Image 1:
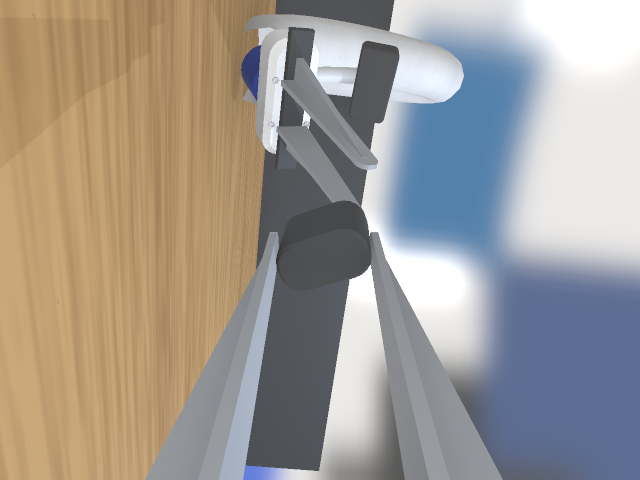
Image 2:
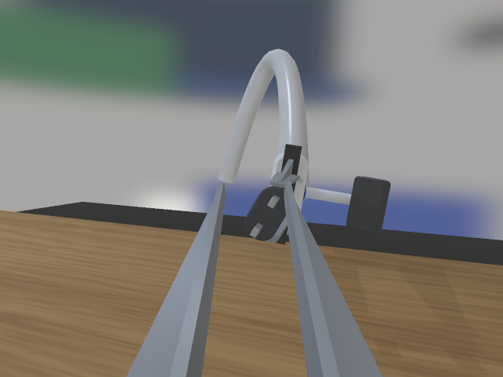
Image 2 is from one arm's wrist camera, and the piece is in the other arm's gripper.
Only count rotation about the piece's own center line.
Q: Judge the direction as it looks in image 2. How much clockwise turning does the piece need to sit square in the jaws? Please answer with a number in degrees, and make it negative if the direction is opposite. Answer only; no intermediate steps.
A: -21
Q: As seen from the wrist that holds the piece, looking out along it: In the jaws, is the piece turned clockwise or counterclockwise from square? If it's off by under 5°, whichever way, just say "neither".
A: counterclockwise
